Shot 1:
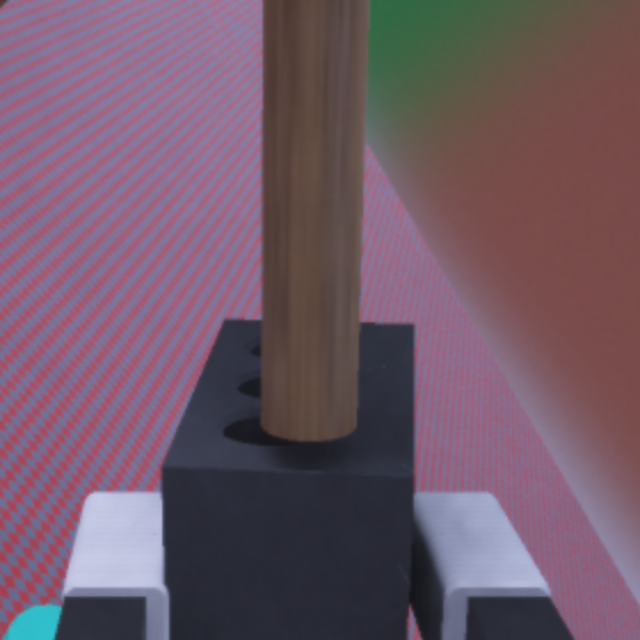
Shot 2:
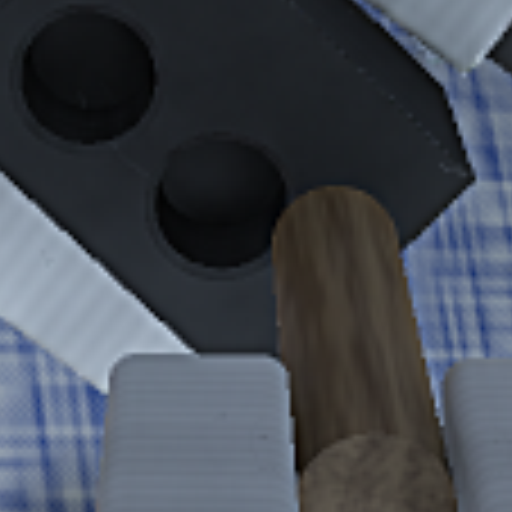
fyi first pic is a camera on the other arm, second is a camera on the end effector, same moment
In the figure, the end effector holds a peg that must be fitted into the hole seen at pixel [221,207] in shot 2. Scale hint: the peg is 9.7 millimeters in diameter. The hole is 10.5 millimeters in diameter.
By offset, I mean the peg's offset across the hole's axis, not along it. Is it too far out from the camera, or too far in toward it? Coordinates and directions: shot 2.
Too far out from the camera, 3 mm.
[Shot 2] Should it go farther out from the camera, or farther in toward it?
Farther in toward the camera, 3 mm.
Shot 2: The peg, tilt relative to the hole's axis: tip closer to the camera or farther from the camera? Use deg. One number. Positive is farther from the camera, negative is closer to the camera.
0.0
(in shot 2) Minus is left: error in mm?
8 mm
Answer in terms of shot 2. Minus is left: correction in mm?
-8 mm
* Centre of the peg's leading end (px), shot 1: x=308, y=424
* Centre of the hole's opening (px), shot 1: x=271, y=425
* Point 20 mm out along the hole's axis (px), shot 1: x=272, y=242
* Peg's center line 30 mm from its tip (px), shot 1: x=313, y=124
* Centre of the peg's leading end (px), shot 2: x=334, y=246
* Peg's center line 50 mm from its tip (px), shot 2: x=369, y=474
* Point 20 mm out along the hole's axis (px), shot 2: x=222, y=280
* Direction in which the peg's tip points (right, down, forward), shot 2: [0.01, -0.28, 0.96]
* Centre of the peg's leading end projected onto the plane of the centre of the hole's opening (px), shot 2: x=333, y=235
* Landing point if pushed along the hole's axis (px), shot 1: x=308, y=453
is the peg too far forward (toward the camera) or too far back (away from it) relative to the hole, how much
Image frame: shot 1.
too far forward, 8 mm
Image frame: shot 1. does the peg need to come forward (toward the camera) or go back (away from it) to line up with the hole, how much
back, 8 mm
